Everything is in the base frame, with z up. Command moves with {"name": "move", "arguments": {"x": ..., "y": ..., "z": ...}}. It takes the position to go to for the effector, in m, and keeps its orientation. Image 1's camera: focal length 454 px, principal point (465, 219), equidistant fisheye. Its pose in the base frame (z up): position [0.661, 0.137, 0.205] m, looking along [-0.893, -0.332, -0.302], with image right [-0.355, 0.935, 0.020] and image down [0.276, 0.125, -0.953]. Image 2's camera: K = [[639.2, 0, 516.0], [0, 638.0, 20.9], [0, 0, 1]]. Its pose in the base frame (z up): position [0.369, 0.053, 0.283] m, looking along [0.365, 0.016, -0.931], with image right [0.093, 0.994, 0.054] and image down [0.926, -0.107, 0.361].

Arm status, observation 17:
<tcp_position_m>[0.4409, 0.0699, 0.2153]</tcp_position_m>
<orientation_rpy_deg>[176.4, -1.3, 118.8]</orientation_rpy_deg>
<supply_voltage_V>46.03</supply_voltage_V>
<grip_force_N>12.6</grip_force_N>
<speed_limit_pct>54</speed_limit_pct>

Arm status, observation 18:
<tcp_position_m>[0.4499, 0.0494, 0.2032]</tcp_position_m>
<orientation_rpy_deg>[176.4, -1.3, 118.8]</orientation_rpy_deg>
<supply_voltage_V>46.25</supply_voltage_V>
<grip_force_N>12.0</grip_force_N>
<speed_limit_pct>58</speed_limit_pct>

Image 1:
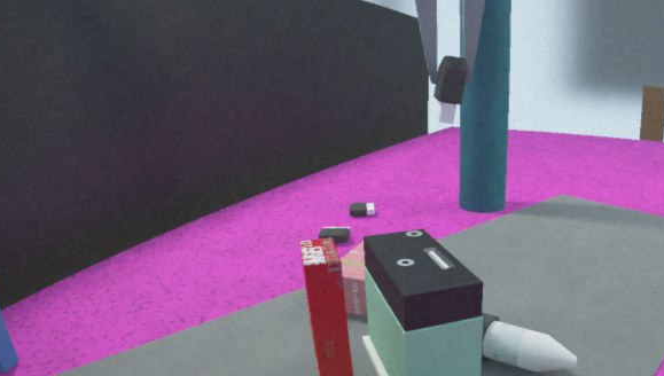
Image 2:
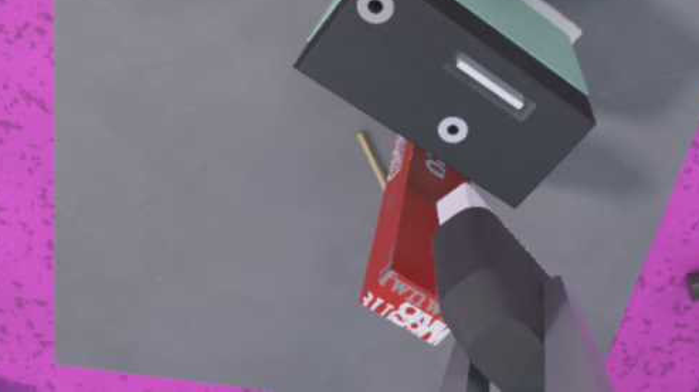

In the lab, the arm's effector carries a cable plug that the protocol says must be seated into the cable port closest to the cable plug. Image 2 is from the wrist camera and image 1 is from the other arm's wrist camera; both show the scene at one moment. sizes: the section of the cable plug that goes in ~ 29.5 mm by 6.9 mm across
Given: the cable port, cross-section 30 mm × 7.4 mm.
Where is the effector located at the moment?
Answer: [0.4499, 0.0494, 0.2032]
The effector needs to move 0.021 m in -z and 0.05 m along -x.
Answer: {"name": "move", "arguments": {"x": 0.3999, "y": 0.0494, "z": 0.1822}}
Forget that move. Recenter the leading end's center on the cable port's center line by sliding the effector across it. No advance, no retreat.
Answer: {"name": "move", "arguments": {"x": 0.4540, "y": 0.0490, "z": 0.2032}}
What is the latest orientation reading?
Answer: [176.4, -1.3, 118.8]
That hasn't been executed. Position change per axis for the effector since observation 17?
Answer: [0.0090, -0.0205, -0.0121]
